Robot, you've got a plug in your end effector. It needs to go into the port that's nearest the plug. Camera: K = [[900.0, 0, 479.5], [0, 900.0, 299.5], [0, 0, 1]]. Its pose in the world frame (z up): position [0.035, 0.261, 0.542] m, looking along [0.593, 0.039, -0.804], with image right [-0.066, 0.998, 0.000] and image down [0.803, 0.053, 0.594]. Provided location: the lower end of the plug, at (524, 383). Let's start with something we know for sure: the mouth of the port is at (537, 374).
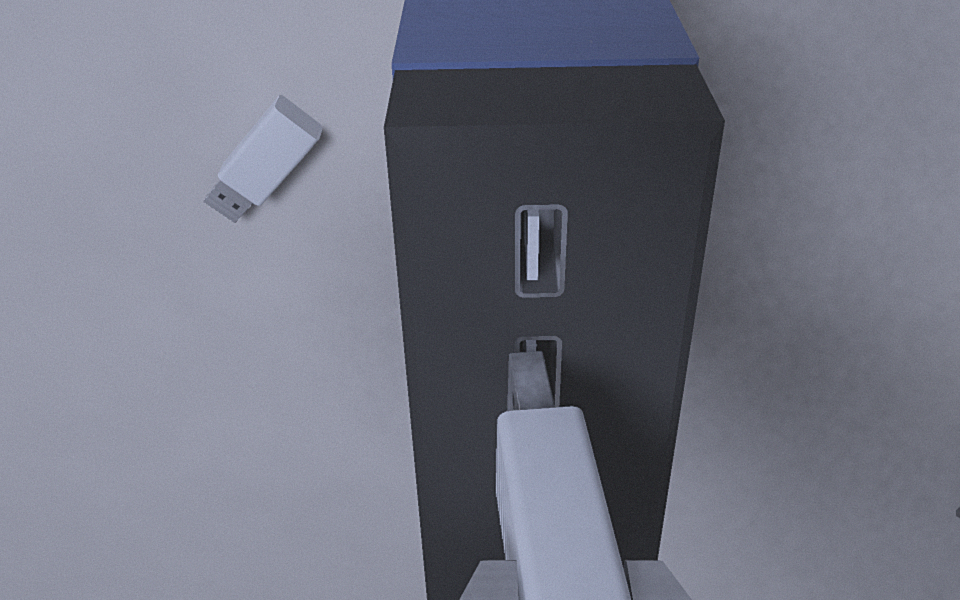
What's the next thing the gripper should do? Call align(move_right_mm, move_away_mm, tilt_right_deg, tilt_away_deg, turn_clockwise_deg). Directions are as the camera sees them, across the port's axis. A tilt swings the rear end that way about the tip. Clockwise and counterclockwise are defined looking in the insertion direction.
align(1.9, 1.3, -5, -3, -1)
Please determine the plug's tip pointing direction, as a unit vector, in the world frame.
[-0.04, -0.10, -0.99]
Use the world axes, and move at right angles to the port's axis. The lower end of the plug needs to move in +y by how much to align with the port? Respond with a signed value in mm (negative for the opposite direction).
+2.1
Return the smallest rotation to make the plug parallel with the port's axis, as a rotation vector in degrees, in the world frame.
[6, -2, 0]
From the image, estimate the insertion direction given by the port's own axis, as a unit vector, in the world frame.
[0.00, 0.00, -1.00]
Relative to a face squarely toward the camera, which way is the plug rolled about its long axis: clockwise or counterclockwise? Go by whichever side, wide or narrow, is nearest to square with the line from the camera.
clockwise
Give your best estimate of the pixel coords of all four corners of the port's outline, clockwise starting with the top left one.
(519, 340), (557, 339), (554, 407), (519, 408)
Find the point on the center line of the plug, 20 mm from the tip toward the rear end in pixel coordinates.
(547, 501)
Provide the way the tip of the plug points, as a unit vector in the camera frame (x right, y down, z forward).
[-0.10, -0.63, 0.77]
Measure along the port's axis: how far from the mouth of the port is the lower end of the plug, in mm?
3.2 mm
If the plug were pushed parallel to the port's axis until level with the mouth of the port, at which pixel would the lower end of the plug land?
(523, 368)
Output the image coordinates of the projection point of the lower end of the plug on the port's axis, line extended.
(538, 390)
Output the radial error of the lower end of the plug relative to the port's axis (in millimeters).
2.3 mm
